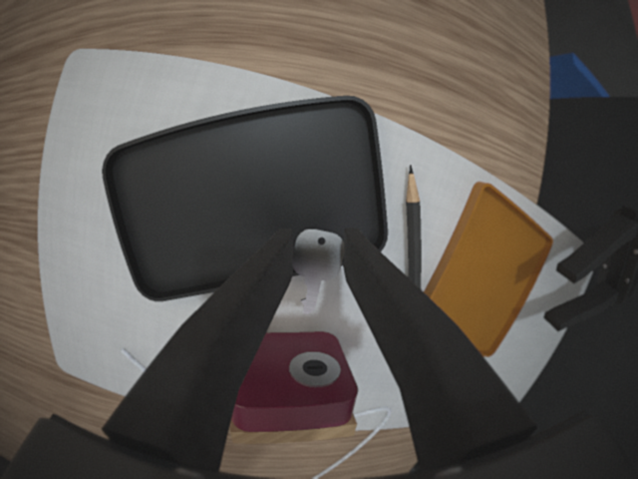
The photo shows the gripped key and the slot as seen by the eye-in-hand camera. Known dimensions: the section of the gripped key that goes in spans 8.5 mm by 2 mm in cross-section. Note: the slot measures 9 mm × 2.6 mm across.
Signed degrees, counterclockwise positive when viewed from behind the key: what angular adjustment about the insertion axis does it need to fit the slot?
+10

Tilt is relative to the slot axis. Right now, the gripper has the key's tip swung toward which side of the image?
Left

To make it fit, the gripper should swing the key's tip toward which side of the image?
Right

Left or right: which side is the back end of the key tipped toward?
Right

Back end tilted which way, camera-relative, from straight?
Away from the camera.

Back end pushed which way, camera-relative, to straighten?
Toward the camera.

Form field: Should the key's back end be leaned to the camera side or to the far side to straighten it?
The back end should be leaned 8° to the camera side.

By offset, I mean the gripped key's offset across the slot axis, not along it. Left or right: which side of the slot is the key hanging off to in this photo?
left

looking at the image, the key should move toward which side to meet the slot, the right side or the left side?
the right side

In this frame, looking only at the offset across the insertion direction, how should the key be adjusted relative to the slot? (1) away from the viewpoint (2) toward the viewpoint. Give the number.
2

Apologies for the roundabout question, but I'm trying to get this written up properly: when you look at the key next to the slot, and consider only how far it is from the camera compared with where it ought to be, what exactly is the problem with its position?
It's too far from the camera
